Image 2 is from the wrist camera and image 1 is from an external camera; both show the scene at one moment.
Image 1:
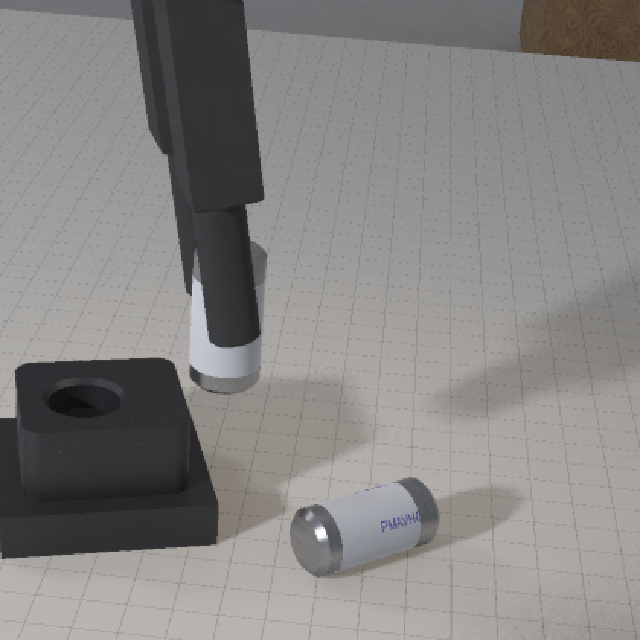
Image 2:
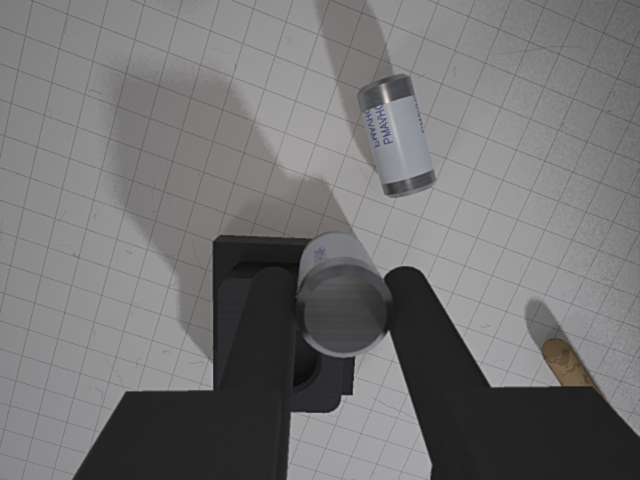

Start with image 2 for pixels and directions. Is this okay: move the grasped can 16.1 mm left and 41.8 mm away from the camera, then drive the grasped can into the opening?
Yes. It's already straight, so go ahead.
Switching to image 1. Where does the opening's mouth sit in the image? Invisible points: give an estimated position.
(84, 397)
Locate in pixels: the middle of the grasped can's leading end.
(224, 380)
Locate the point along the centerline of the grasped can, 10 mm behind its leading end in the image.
(225, 352)
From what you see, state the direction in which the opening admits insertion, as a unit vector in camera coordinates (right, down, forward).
[-0.06, 0.89, 0.46]
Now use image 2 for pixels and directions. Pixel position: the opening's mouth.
(286, 362)
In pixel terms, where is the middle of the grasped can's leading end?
(334, 262)
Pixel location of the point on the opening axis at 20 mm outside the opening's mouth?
(282, 392)
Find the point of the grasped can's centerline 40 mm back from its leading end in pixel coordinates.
(343, 306)
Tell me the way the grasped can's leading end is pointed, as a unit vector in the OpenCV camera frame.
[-0.02, -0.20, 0.98]
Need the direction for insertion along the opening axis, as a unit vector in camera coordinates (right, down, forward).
[-0.02, -0.20, 0.98]
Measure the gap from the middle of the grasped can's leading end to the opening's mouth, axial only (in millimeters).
12.0 mm
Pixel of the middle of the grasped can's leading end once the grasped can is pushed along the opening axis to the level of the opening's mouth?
(332, 254)
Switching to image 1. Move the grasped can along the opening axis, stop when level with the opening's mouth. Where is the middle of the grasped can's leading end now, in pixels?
(222, 413)
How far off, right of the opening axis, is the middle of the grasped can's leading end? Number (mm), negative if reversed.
43.9
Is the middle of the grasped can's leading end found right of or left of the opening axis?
Right
